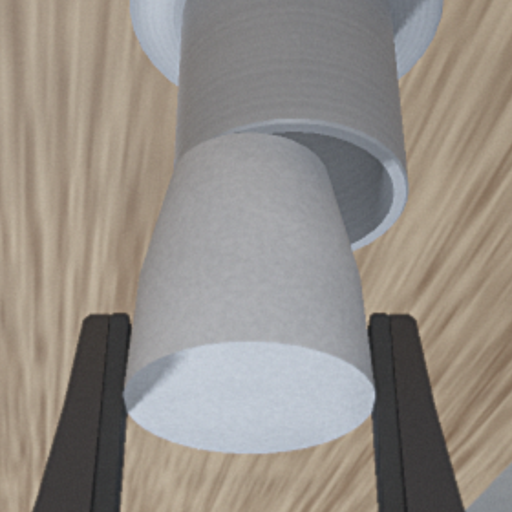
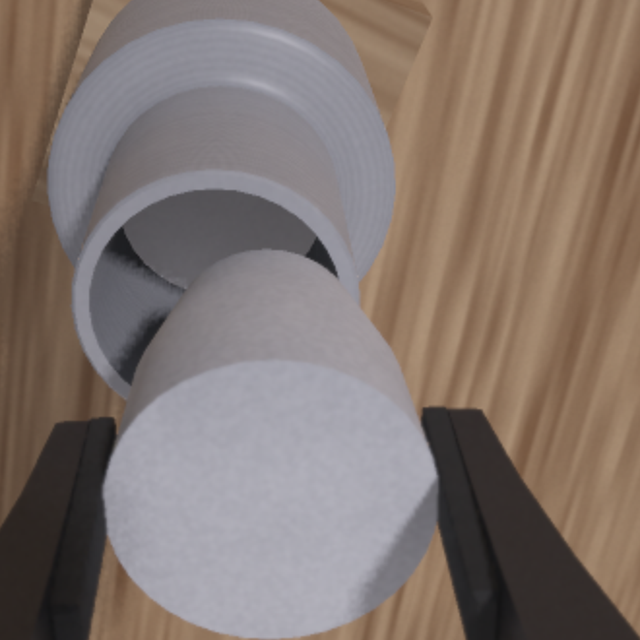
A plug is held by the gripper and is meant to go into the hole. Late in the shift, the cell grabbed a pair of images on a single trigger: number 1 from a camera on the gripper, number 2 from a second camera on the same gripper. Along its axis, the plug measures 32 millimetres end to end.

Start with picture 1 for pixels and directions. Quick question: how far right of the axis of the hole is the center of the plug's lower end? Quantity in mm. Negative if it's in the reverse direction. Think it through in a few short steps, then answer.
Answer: Leading end at (250, 184), hole at (290, 199)
Gap along the axis ≈ 0.1 mm
Pushed straight in, it lands at (250, 183)
Its miss has a component of 39.9 px left
Scale that way ≈ 7.49 px/mm
Offset = 39.9 / 7.49 = 5.3 mm
Answer: -5.3

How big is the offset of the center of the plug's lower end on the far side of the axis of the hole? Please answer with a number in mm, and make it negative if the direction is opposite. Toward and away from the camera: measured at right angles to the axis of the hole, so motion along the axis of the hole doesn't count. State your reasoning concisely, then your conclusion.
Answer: Picture 1: leading end at (250, 184), hole at (290, 199)
Picture 2: leading end at (265, 335), hole at (215, 307)
Let g be the gap along the axis, d the offset away from picture 1's camera, and s the offset to the right in picture 1
s ≈ -5.3 mm
In picture 1 it looks -2.2 mm out along the axis: 0.8 g + 0.6 d + 0.01 s = -2.2
In picture 2 it looks 2.8 mm out along the axis: 0.44 g - 0.89 d + 0.1 s = 2.8
Solving: g = 0.1 mm, d = -3.7 mm
Answer: -3.7

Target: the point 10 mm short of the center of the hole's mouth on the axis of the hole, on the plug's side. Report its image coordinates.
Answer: (291, 261)

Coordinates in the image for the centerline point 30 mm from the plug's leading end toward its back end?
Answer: (249, 388)

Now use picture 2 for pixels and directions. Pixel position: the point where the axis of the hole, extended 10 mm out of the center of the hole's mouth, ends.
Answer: (213, 350)

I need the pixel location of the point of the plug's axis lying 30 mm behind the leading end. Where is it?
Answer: (271, 494)

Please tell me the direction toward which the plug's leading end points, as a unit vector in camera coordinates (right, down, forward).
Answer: [-0.01, -0.40, 0.92]

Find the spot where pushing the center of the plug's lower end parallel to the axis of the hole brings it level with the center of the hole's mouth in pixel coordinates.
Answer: (265, 334)

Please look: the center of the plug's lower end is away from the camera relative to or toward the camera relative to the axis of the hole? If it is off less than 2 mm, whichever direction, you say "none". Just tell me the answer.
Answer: away

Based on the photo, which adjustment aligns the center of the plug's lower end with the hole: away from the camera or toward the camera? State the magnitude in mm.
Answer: toward, 3.3 mm

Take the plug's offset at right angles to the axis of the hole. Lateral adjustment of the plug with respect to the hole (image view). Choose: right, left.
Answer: Left

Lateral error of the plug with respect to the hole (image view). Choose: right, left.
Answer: Right

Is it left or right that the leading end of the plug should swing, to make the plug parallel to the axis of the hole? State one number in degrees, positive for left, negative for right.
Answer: 0
